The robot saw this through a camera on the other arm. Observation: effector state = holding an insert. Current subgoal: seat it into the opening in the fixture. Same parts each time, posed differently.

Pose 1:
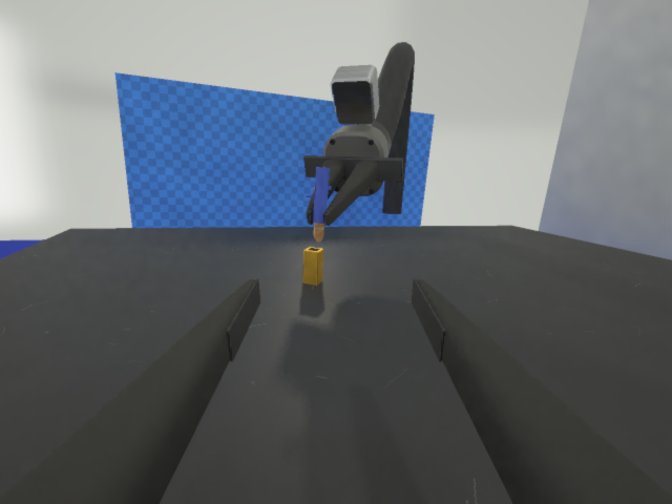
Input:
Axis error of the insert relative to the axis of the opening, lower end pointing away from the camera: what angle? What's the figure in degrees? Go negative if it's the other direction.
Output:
1
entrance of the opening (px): [313, 249]
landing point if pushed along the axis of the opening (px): [317, 250]

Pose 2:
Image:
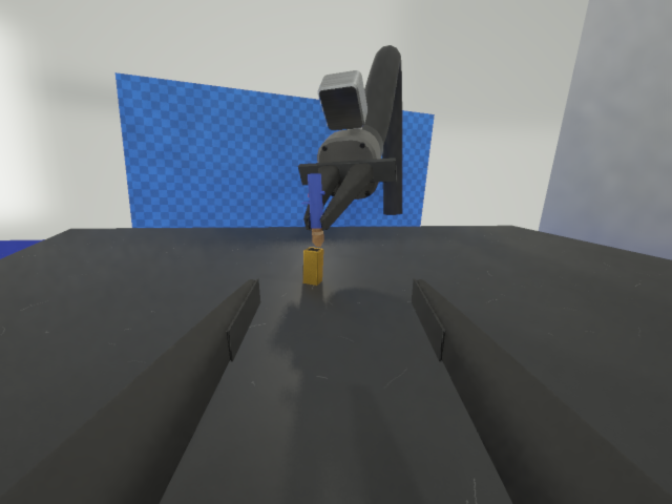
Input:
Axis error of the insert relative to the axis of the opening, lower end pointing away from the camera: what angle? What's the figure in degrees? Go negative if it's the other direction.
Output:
-2
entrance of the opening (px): [313, 249]
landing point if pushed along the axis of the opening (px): [318, 249]

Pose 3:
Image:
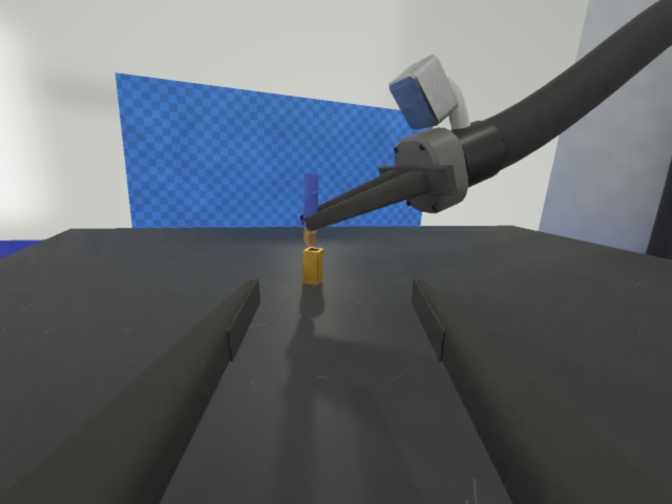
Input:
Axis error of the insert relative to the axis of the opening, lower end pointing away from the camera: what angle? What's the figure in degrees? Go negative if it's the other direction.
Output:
0
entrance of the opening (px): [313, 249]
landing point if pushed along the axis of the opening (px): [309, 248]

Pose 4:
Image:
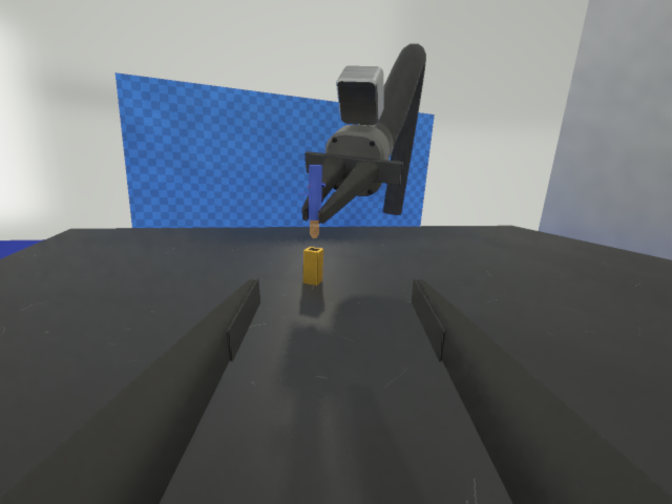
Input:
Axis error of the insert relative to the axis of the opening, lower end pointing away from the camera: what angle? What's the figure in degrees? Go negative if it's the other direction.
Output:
3
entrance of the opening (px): [313, 249]
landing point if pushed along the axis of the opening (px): [314, 248]

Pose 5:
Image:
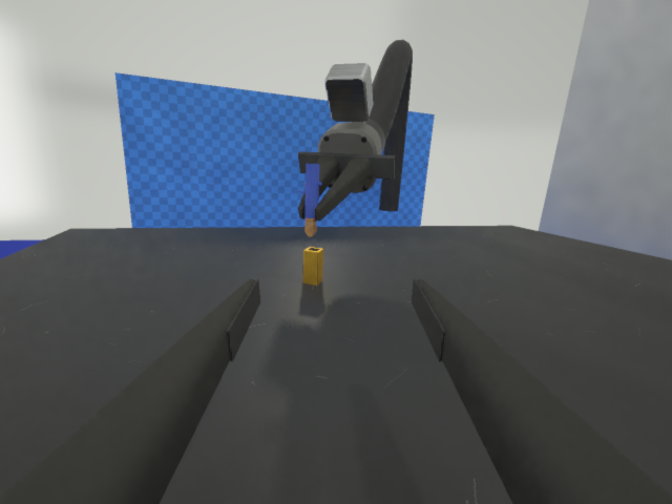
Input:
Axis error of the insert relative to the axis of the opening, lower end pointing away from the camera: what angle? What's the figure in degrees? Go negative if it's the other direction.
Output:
0
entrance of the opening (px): [313, 249]
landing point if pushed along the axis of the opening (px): [310, 248]

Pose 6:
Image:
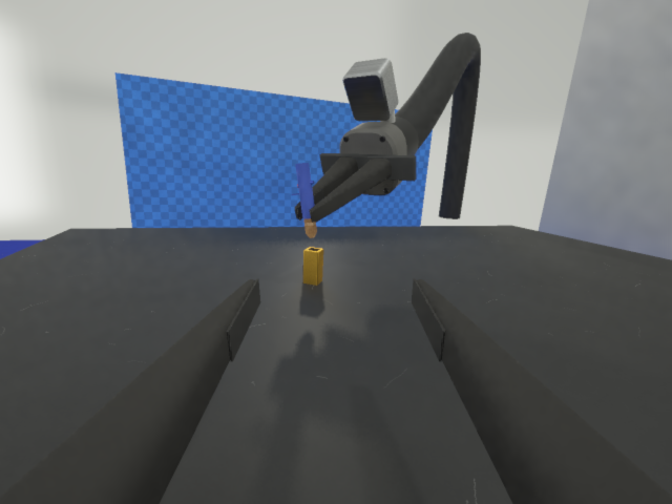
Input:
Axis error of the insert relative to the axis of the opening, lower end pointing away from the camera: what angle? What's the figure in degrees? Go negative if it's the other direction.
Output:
-5
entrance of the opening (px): [313, 249]
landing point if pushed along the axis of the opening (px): [311, 250]
